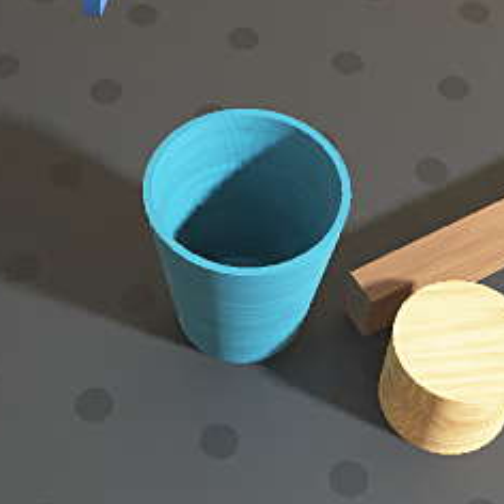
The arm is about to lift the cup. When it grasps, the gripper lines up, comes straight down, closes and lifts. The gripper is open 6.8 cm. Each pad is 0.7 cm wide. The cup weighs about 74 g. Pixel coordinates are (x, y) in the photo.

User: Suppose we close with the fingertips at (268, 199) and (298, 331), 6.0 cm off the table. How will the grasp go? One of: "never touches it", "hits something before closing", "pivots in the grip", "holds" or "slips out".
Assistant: holds
